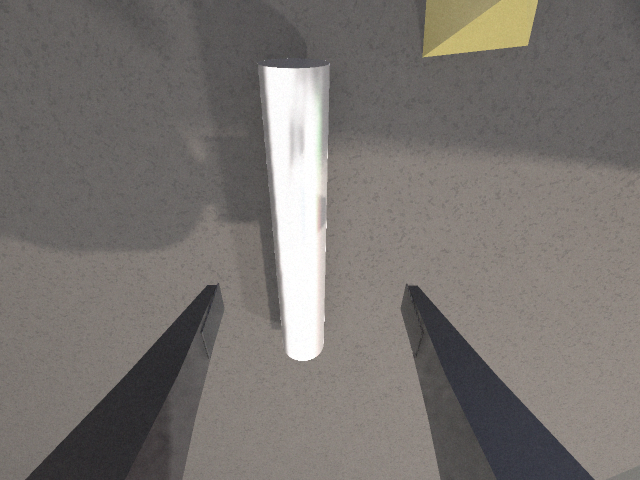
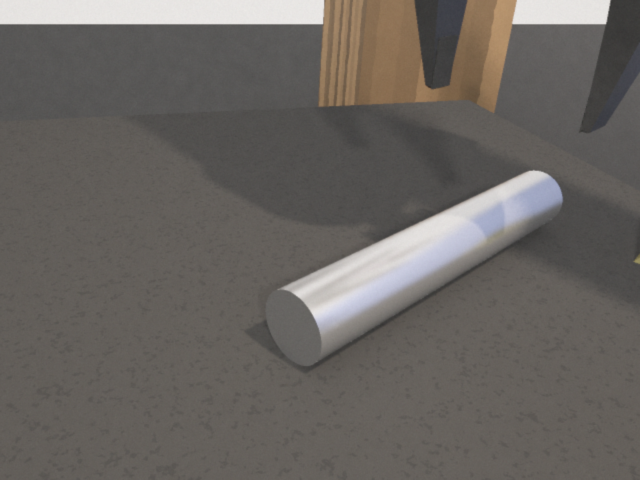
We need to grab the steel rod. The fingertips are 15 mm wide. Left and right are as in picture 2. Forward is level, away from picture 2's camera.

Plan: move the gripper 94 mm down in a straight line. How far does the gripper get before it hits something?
About 87 mm
